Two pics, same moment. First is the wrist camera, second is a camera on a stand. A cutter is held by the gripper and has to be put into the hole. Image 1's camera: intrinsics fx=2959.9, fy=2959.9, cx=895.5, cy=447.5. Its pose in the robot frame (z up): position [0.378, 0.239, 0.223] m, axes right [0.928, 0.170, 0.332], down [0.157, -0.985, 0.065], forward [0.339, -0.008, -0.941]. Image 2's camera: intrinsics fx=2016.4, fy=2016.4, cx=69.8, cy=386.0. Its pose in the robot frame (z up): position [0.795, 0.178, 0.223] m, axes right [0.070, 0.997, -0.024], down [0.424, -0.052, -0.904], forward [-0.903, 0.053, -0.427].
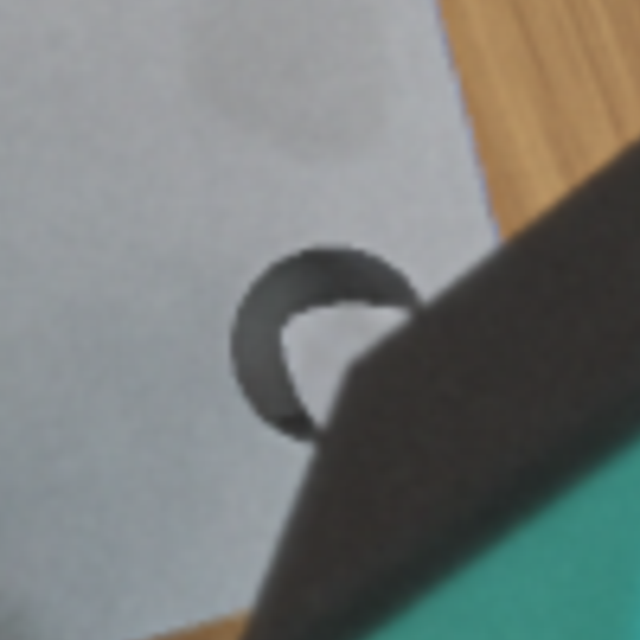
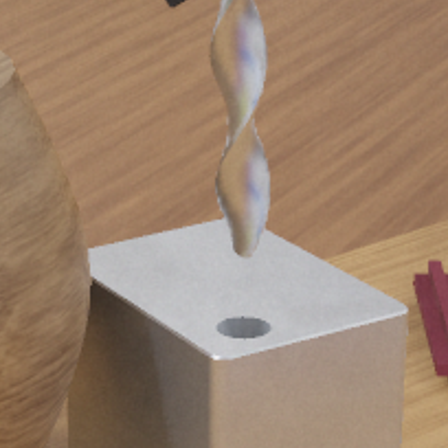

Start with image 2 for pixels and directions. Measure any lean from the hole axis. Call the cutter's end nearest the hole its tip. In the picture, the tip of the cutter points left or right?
right
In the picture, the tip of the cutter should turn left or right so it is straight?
left
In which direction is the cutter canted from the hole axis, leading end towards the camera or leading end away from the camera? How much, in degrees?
away, 5°
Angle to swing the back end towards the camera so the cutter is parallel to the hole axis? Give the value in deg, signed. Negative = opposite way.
-5
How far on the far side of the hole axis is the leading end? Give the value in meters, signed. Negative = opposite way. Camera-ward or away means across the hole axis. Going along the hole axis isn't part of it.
0.0000
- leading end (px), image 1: (388, 358)
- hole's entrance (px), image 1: (333, 346)
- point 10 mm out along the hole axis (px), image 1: (361, 352)
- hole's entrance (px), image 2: (243, 327)
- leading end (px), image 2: (244, 245)
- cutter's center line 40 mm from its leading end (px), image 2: (238, 65)
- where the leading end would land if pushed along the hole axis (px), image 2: (243, 327)
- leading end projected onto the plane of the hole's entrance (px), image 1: (333, 346)
